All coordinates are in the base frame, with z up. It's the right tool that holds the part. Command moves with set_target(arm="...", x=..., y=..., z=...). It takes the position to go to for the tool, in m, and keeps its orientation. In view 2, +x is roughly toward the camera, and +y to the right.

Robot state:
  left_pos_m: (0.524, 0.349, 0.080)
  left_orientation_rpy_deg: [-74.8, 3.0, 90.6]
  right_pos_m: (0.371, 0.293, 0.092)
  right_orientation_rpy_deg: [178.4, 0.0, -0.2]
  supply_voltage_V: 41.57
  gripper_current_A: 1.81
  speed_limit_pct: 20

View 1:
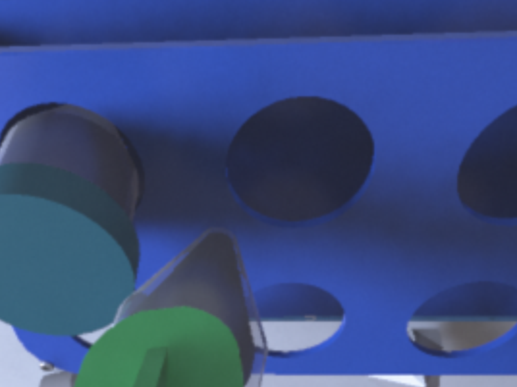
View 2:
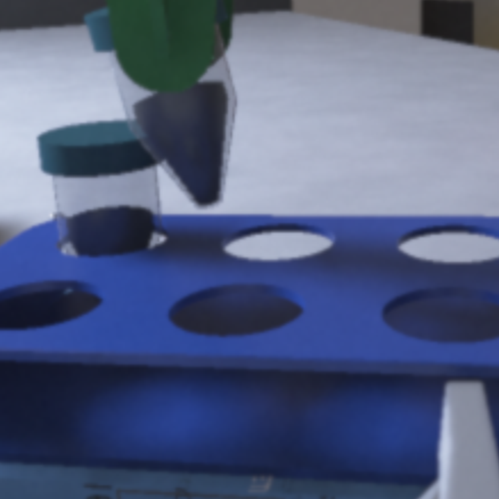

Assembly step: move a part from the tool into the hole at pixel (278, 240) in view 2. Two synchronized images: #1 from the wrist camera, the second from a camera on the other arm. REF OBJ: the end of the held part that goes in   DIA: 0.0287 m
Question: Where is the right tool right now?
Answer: (0.371, 0.293, 0.092)
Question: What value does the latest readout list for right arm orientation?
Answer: [178.4, 0.0, -0.2]
